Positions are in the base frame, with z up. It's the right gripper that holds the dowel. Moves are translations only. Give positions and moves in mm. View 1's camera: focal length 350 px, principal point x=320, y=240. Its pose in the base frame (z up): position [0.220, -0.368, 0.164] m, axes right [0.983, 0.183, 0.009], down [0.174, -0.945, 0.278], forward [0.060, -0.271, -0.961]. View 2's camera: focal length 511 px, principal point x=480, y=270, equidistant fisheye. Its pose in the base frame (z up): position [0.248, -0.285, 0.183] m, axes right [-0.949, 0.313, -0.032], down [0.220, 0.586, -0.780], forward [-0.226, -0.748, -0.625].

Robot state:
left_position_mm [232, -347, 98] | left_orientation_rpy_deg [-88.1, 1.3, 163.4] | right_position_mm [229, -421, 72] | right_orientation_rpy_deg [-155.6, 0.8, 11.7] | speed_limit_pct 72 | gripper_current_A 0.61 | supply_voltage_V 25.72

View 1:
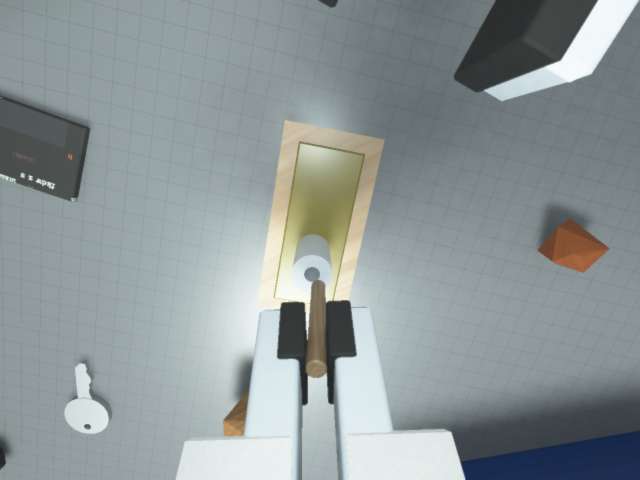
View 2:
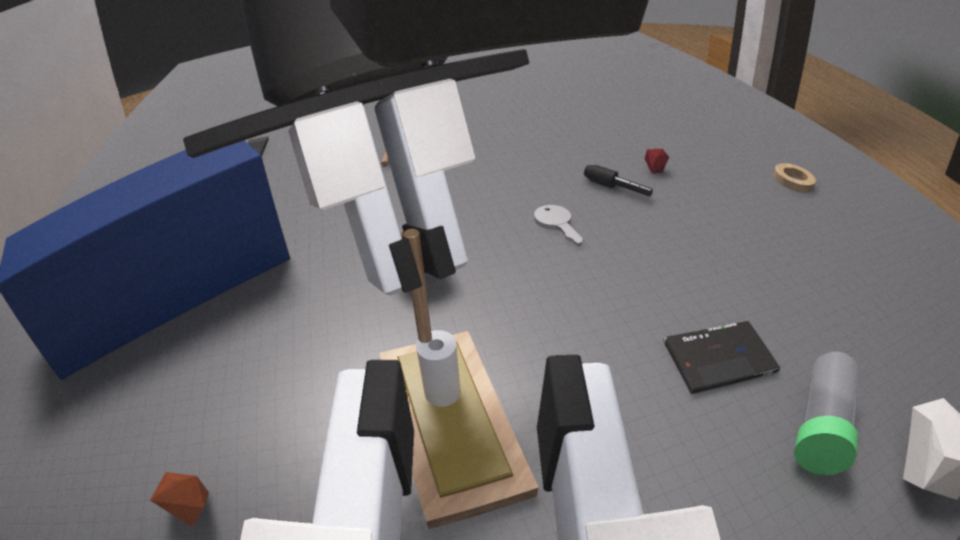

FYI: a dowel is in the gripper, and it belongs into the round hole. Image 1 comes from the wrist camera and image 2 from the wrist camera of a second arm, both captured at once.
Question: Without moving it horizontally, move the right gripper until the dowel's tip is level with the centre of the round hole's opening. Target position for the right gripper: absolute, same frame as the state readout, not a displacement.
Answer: [229, -421, 72]
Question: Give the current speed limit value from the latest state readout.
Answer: 72%
